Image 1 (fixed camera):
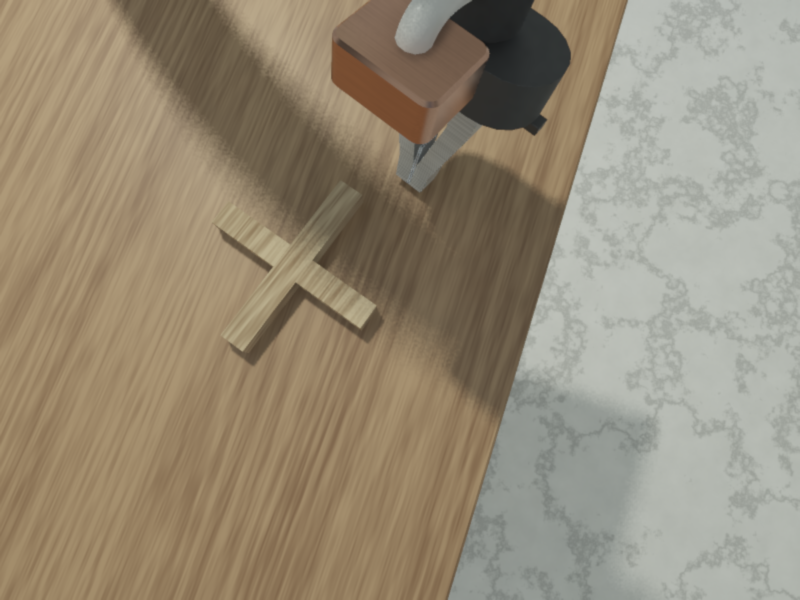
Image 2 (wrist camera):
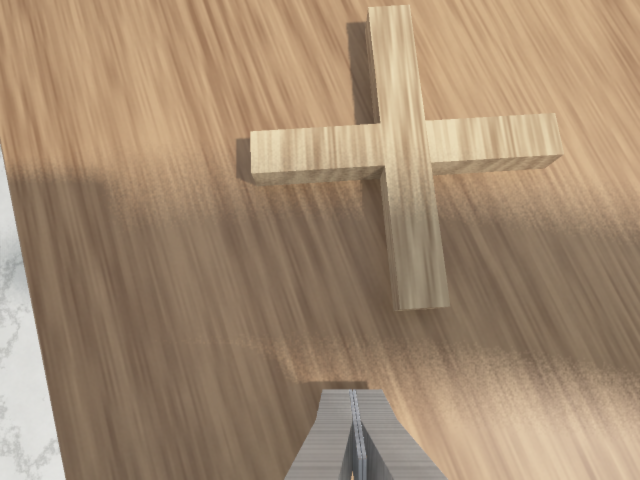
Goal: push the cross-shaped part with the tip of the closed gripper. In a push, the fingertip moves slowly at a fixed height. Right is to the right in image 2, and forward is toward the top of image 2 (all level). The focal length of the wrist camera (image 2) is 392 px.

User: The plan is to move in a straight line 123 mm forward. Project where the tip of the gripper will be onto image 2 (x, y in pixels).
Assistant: (347, 105)

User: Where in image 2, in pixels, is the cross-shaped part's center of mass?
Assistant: (402, 150)

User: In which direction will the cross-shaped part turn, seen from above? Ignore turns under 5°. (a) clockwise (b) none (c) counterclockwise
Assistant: a

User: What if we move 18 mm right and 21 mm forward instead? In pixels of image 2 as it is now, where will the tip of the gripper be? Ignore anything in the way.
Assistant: (399, 351)

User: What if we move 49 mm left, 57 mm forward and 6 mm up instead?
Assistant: (222, 254)
